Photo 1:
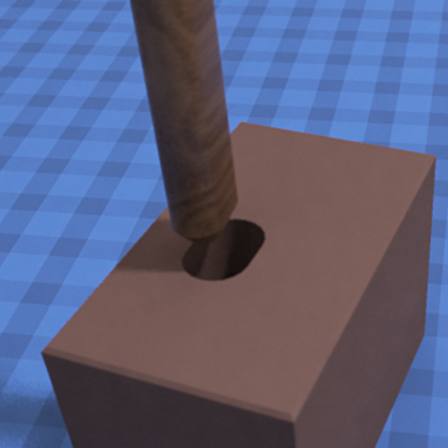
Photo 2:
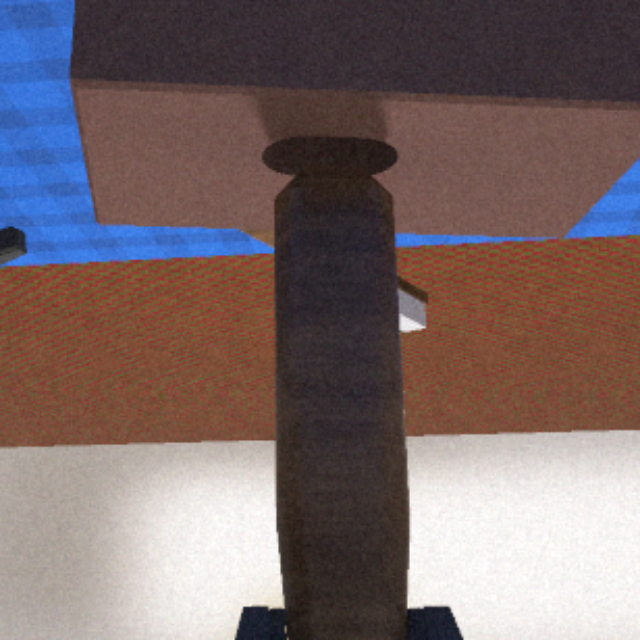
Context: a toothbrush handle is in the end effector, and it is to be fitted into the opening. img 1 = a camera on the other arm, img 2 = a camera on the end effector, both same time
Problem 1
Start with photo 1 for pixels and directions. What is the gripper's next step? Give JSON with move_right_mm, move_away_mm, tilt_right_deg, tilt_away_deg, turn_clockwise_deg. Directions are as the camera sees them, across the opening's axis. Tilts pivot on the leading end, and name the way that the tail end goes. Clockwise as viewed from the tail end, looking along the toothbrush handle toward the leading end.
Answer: {"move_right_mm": 2.6, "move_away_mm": -1.5, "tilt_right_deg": 0, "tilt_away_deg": 0, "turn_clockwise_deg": 4}
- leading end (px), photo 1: (207, 228)
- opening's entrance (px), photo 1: (224, 248)
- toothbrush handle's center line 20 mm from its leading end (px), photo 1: (193, 137)
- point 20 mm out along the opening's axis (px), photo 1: (212, 160)
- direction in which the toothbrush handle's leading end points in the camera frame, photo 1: [0.05, 0.74, 0.67]
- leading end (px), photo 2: (333, 175)
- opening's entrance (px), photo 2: (329, 157)
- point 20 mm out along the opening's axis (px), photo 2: (333, 287)
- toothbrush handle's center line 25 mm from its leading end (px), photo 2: (338, 344)
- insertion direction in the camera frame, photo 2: [0.00, -0.93, 0.37]
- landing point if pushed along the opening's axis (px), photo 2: (332, 148)
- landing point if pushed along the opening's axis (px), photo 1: (210, 245)

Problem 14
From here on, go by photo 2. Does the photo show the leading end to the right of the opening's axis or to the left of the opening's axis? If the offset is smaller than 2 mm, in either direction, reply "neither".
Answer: neither
